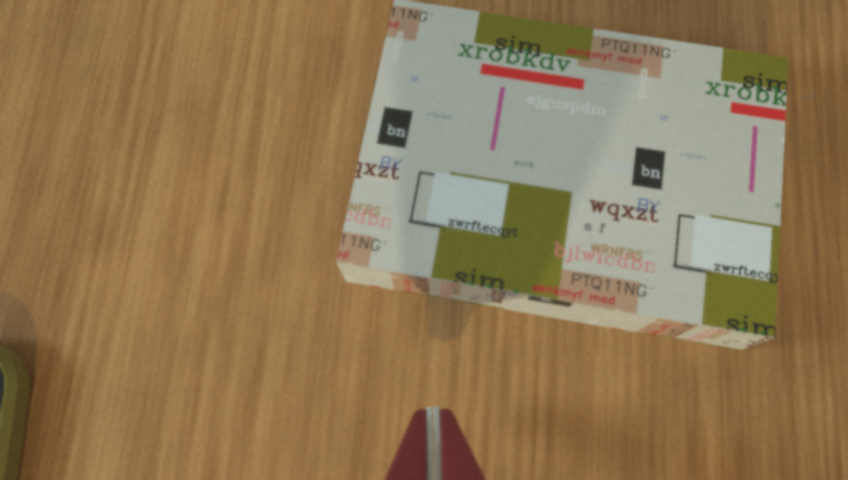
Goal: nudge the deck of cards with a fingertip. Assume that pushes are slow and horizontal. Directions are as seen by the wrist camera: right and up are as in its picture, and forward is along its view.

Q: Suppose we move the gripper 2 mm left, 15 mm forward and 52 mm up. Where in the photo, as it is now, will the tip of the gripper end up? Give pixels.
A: [424, 170]

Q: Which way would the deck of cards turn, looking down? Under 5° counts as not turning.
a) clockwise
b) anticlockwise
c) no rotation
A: a
